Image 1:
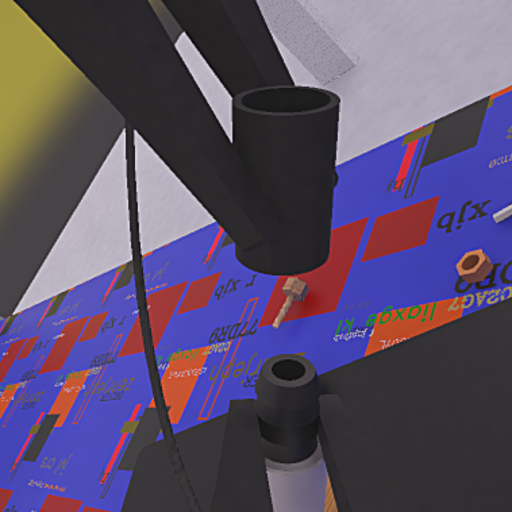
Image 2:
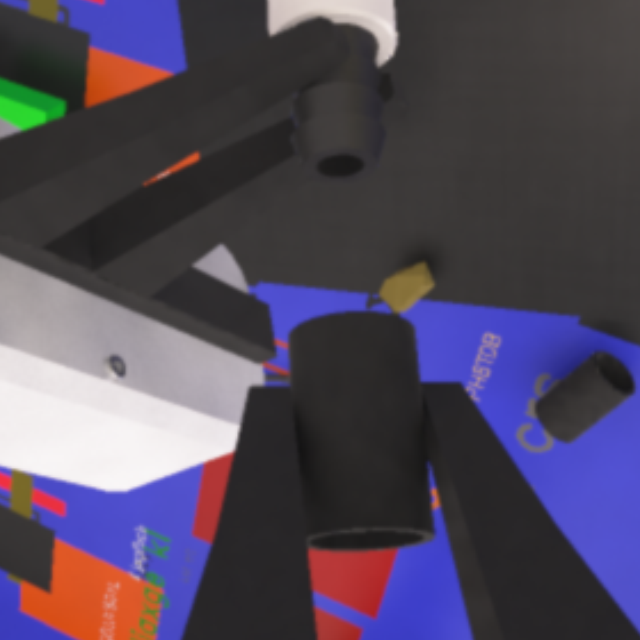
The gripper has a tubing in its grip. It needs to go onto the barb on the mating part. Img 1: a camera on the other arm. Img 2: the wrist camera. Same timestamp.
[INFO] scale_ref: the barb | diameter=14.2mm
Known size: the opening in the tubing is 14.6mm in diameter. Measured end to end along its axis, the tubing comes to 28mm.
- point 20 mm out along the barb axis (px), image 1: (291, 288)
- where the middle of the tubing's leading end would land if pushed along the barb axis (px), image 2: (340, 159)
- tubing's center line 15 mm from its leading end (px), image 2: (358, 440)
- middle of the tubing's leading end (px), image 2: (351, 332)
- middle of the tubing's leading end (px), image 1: (281, 253)
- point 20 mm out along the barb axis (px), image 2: (348, 291)
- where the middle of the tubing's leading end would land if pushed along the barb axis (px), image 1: (279, 366)
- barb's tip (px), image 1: (288, 369)
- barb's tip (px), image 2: (340, 166)

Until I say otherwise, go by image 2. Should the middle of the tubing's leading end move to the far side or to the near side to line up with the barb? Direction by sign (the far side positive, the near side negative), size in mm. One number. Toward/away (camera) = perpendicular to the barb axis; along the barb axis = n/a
2.2

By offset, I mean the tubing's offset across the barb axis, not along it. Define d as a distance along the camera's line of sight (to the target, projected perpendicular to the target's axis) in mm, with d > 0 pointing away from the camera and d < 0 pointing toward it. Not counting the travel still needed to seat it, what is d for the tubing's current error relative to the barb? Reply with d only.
-2.2
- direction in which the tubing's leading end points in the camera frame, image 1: [0.04, 0.83, 0.56]
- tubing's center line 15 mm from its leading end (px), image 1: (283, 176)
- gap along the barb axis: 27.0 mm

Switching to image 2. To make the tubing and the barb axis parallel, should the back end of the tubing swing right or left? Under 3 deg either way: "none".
none

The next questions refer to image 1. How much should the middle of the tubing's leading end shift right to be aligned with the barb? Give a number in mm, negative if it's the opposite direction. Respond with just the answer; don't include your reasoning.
2.0

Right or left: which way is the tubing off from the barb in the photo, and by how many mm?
Left, 2.0 mm
